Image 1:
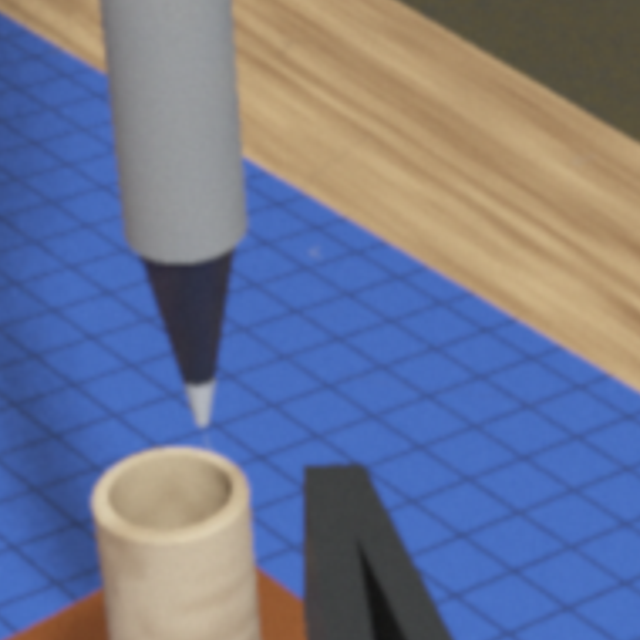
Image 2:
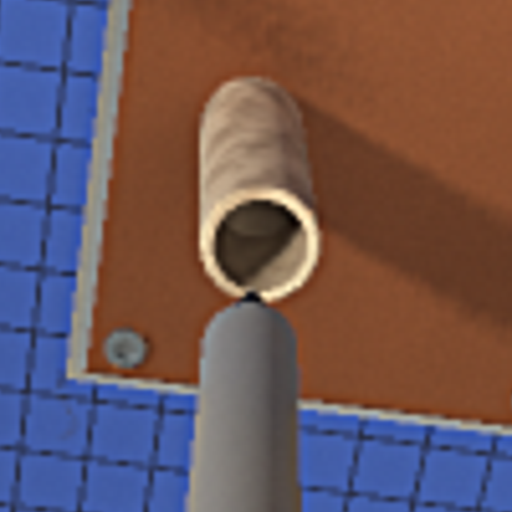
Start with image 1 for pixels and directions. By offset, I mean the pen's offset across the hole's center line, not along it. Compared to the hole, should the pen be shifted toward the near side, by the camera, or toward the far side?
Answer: Toward the near side, 1.7 mm.
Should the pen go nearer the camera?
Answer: Yes
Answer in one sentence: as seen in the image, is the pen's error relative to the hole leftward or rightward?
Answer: Its error is rightward.
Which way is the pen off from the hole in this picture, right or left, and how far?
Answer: Right, 3.6 mm
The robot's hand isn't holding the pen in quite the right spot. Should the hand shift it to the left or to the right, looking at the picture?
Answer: It should shift it to the left.
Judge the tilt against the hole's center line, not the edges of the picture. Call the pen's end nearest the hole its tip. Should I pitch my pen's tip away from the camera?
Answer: No.
